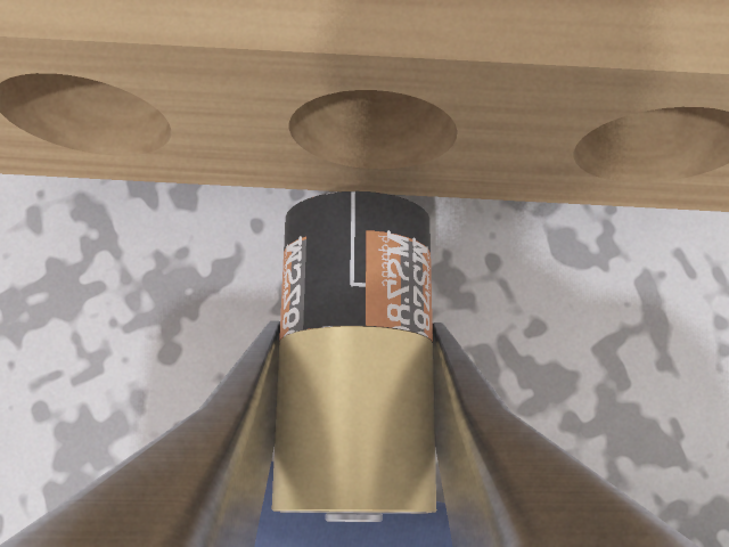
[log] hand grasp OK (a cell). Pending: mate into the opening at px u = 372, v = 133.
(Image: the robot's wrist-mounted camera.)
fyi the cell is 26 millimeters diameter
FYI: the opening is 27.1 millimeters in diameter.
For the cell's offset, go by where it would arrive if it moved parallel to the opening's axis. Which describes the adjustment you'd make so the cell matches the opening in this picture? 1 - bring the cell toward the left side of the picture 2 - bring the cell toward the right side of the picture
2
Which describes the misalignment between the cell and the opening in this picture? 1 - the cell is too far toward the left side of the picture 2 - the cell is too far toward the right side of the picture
1
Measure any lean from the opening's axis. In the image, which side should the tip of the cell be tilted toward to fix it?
Right
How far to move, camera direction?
17 mm toward the camera.
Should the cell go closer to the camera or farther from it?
Closer
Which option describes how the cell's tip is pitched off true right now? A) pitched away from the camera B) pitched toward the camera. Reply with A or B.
A
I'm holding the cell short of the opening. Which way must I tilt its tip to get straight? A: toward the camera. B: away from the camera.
A
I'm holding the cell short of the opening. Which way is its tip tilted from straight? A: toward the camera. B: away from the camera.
B
